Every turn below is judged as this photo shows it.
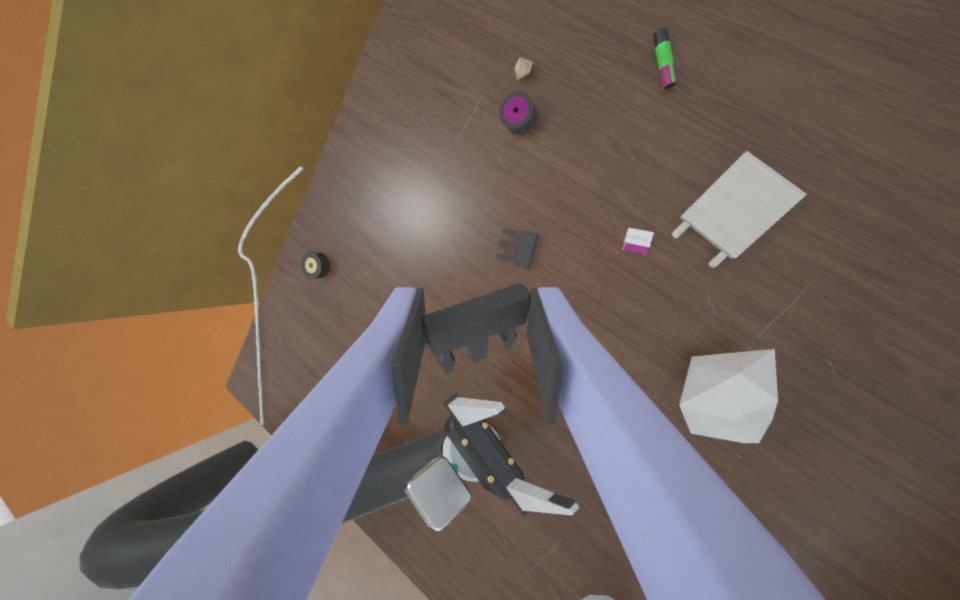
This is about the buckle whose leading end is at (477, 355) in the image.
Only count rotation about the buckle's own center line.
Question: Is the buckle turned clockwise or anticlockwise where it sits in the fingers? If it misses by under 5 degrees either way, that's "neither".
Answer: anticlockwise
